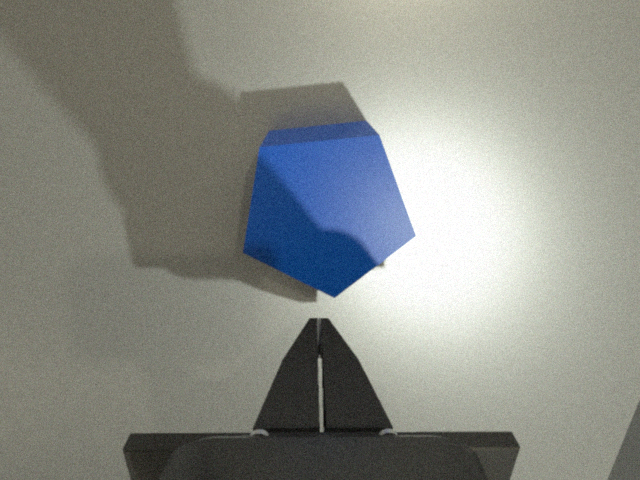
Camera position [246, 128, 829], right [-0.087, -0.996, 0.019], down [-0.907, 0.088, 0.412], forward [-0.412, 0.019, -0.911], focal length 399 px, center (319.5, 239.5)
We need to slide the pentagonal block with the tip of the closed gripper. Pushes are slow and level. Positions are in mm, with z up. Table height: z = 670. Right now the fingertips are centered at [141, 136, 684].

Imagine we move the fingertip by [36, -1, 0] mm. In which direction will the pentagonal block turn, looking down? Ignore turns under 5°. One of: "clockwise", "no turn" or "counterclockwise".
no turn

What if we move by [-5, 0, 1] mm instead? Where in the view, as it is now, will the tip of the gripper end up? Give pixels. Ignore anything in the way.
[319, 335]

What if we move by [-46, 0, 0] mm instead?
[327, 402]
